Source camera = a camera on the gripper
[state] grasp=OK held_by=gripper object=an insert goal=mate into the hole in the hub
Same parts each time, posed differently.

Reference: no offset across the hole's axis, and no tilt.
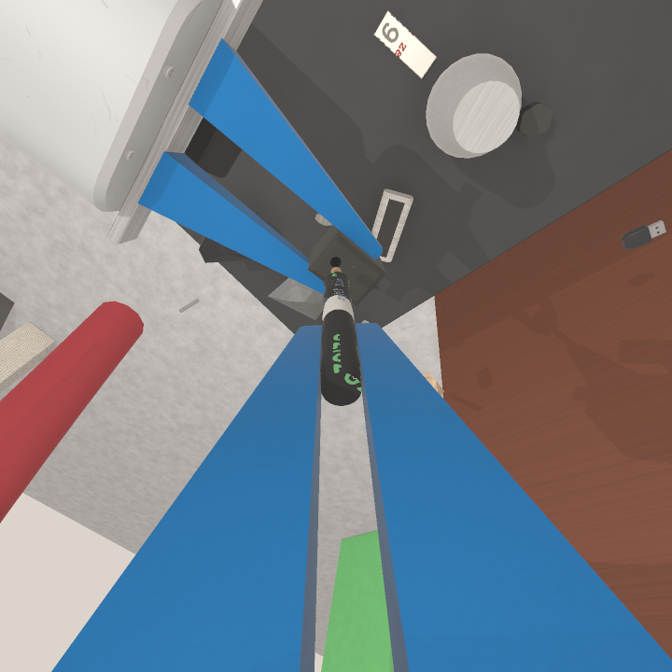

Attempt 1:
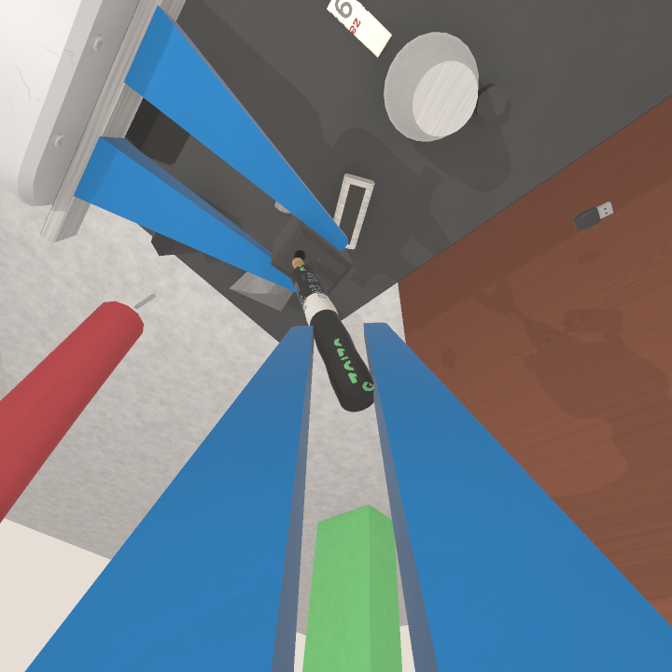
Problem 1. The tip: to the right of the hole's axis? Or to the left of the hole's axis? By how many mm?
Left, 1.3 mm
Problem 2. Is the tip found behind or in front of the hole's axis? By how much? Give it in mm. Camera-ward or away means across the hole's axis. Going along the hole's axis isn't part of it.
Behind, 0.2 mm
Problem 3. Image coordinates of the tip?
[297, 262]
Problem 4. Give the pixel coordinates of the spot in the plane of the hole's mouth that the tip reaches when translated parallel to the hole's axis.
[296, 256]

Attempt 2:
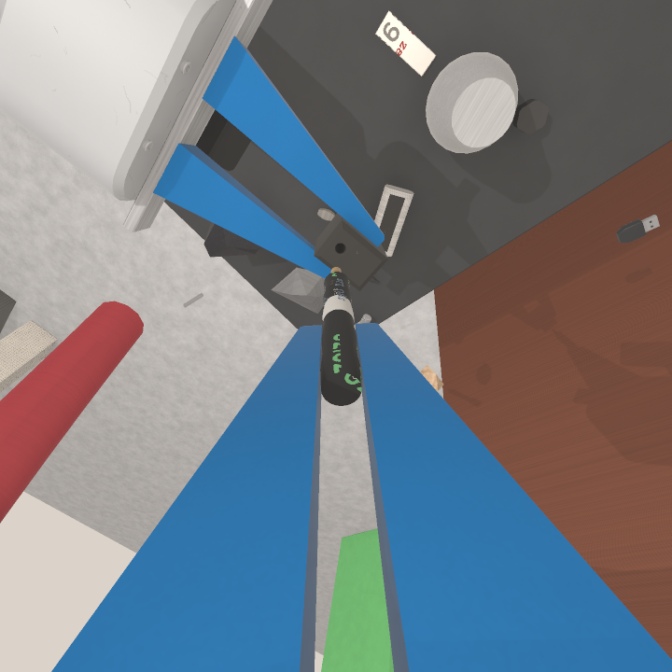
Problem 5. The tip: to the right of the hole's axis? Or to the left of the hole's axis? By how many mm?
Left, 2.5 mm
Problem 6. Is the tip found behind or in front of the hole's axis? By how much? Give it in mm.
Behind, 2.8 mm
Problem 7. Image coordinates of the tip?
[336, 271]
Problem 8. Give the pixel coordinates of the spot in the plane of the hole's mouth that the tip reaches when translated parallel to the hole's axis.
[335, 254]
